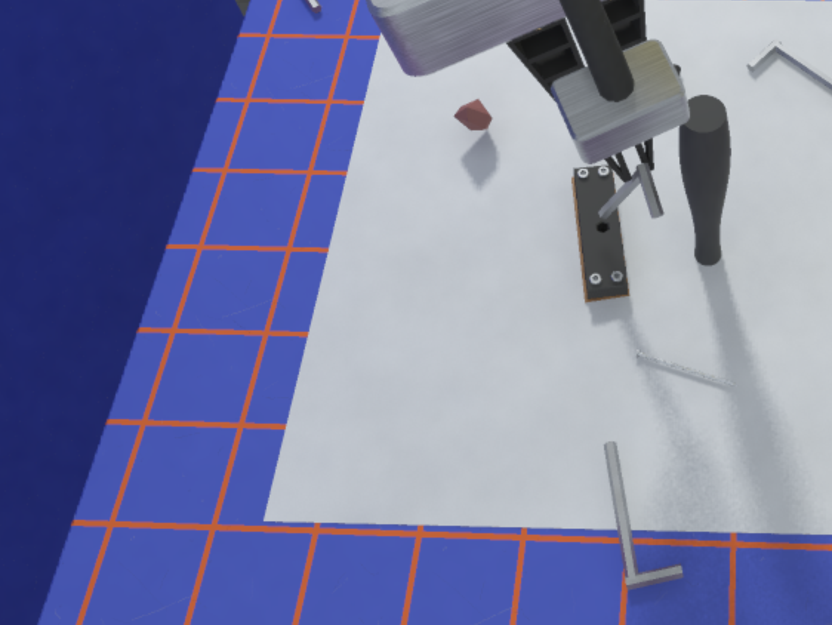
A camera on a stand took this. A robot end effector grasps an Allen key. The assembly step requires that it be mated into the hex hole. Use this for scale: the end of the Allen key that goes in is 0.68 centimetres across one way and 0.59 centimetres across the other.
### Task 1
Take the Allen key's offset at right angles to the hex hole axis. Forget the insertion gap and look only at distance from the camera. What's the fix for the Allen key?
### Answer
Move it away from the camera.
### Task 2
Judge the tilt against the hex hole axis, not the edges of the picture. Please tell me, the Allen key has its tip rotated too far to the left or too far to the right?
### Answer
Too far to the left.
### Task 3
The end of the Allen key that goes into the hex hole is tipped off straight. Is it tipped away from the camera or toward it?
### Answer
away
